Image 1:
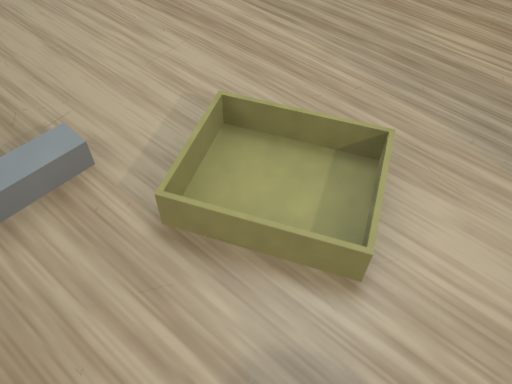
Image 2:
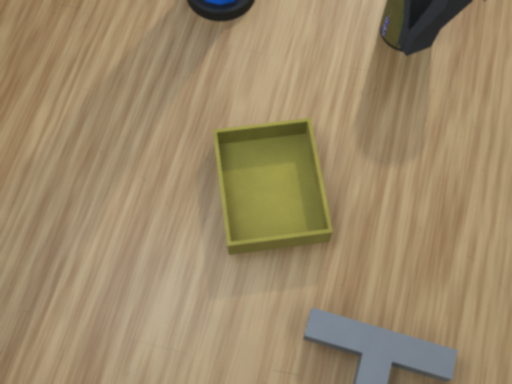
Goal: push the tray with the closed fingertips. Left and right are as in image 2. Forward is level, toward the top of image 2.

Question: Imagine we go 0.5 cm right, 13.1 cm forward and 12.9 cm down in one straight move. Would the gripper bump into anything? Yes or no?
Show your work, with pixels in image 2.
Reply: Path of the gripper's tip: [414, 44] to [380, 14]
Height above the table: 21.8 cm to 8.9 cm
Nothing is in the way.
Answer: No
